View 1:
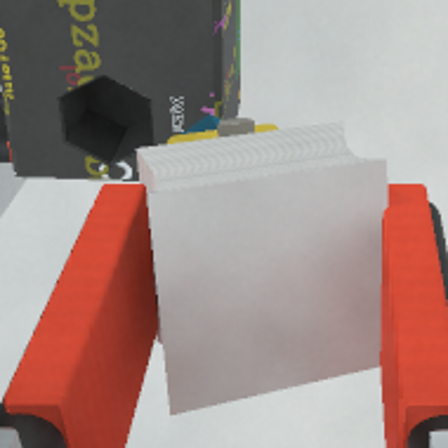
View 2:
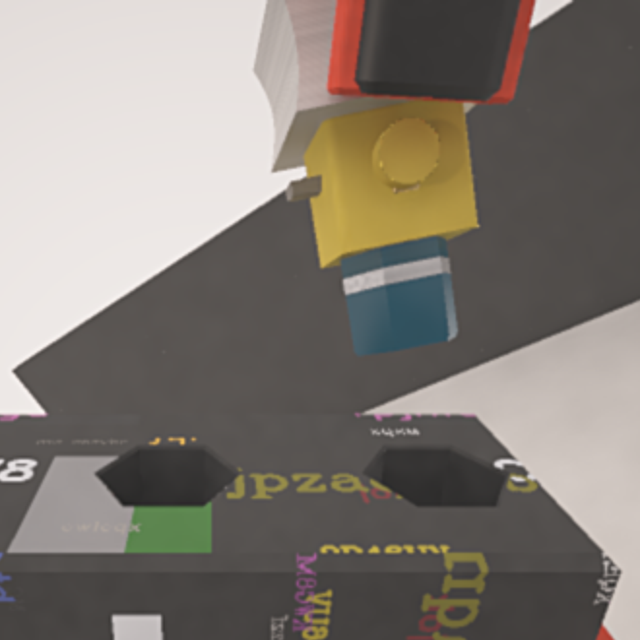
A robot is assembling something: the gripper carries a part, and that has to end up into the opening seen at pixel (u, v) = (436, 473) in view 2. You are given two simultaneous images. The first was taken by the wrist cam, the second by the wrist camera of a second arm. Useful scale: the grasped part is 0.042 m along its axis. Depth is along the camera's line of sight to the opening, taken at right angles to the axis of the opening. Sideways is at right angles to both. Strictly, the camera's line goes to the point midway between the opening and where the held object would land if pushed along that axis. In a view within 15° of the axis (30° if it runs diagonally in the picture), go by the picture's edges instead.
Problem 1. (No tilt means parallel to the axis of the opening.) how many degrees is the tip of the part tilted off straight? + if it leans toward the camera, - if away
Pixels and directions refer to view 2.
+12.1°
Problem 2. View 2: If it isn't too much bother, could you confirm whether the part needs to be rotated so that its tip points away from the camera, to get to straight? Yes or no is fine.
Yes
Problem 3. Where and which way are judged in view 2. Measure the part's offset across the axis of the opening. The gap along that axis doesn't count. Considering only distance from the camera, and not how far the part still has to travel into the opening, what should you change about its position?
Move it closer to the camera
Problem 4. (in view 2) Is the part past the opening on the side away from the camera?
Yes
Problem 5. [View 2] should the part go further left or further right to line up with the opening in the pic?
further right
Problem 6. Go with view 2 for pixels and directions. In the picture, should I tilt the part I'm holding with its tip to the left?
Yes
